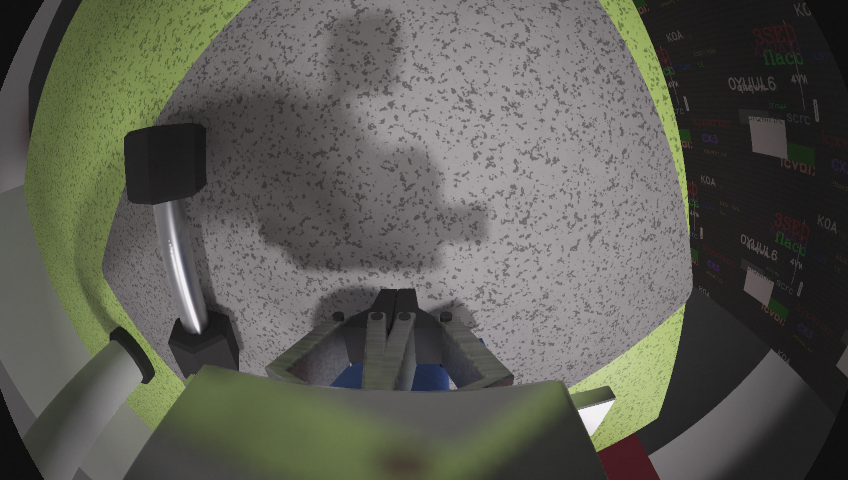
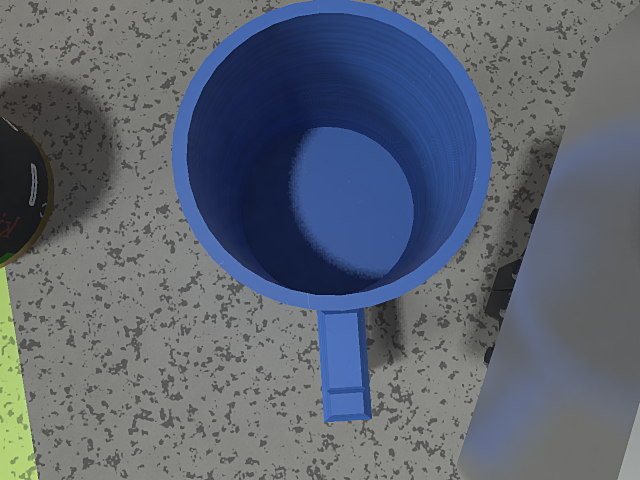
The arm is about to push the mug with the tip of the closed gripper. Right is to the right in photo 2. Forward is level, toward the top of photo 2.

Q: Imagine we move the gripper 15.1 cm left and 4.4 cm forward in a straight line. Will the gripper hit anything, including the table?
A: Yes.
